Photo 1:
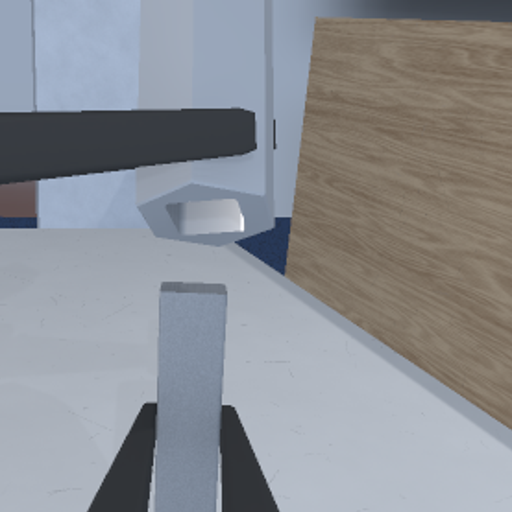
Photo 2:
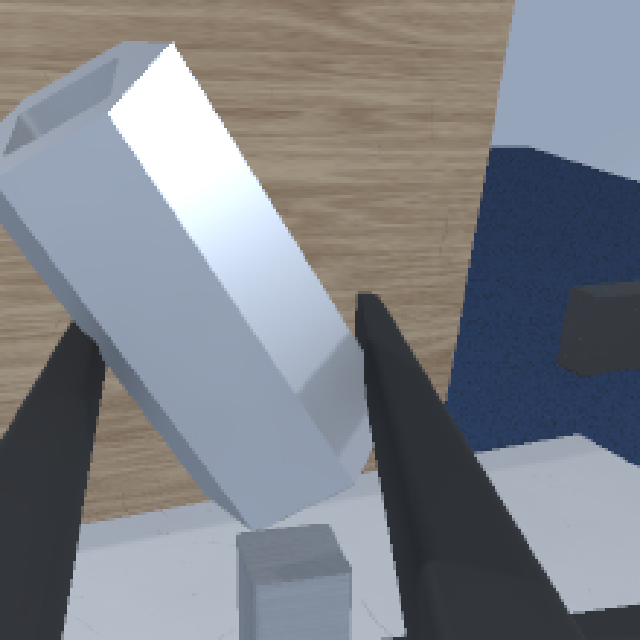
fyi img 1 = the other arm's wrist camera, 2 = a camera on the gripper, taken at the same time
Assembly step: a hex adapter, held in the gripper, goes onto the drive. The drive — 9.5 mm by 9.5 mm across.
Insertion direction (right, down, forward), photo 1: [-0.05, 0.94, 0.34]
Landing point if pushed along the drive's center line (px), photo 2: [300, 543]

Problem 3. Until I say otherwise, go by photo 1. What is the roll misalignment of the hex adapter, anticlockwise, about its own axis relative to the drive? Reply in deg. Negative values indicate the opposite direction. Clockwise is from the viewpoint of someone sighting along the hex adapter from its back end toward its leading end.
-12.6

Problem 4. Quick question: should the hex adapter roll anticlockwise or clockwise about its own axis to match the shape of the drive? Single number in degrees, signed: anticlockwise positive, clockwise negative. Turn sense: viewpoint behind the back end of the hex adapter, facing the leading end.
+12.6
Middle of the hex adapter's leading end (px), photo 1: [206, 217]
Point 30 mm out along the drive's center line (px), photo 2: [292, 255]
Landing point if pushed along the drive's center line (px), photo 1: [203, 289]

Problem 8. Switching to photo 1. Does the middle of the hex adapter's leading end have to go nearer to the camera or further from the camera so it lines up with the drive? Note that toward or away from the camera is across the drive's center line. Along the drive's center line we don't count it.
Further

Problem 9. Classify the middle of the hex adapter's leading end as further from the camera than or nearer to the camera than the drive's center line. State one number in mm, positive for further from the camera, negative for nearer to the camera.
-1.1
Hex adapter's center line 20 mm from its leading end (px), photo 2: [188, 290]

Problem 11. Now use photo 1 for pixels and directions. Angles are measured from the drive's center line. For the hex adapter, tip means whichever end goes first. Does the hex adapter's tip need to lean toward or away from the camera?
It needs to lean away from the camera.
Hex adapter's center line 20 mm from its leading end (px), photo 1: [208, 88]
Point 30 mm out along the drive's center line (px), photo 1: [202, 59]

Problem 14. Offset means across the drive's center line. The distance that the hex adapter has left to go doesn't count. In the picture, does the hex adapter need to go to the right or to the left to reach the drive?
It needs to go to the left.

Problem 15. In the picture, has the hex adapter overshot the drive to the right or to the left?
It has overshot to the right.
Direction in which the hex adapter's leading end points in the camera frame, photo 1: [-0.01, 0.98, -0.18]
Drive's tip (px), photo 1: [193, 287]
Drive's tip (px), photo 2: [292, 552]
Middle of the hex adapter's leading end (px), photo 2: [300, 453]
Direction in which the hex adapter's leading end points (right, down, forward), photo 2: [0.48, 0.73, 0.48]
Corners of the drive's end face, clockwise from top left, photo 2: [234, 533], [327, 522], [353, 572], [254, 586]

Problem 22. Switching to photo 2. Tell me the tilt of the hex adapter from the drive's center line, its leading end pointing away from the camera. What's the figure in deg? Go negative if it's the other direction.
+9.3
